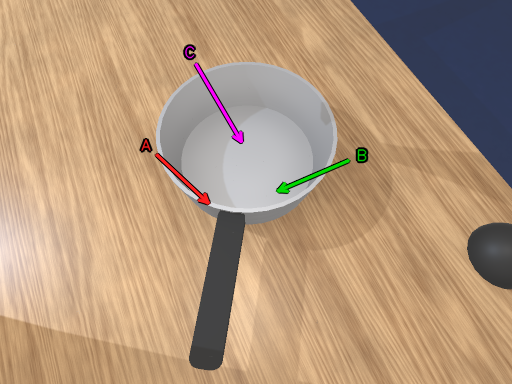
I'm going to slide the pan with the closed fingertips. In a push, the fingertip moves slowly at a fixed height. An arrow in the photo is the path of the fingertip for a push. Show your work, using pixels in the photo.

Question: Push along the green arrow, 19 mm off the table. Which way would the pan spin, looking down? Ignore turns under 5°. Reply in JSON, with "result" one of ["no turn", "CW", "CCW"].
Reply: Center of mass: (246, 155)
Path: (348, 160) to (278, 190)
Looking along the push, its line passes 47 mm left of the center of mass.
Pushing on the left turns it clockwise.
Answer: {"result": "CW"}
